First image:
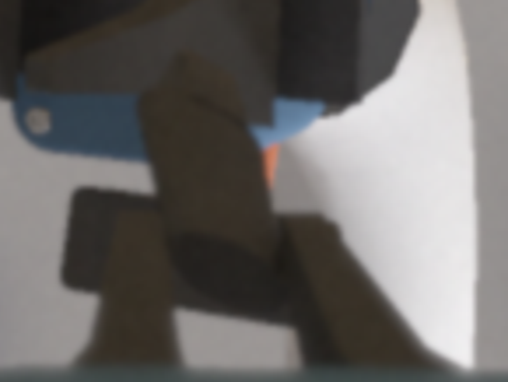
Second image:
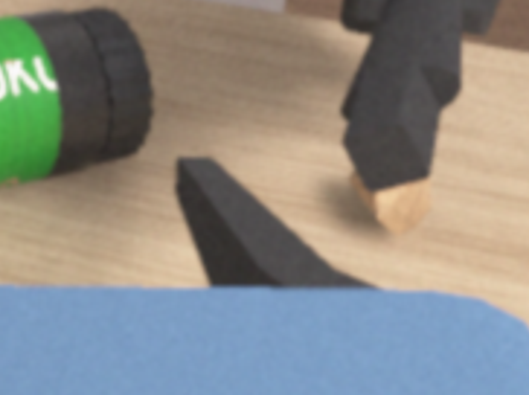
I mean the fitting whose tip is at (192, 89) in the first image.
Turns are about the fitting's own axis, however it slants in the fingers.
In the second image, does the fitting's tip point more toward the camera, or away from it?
toward
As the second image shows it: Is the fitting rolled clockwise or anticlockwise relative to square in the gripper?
anticlockwise
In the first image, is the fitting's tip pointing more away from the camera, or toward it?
away
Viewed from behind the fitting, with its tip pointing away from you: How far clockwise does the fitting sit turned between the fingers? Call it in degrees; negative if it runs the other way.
30
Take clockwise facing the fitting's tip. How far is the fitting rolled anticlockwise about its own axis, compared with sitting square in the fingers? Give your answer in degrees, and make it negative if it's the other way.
30
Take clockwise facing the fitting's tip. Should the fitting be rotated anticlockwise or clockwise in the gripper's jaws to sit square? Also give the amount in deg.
clockwise, 30°
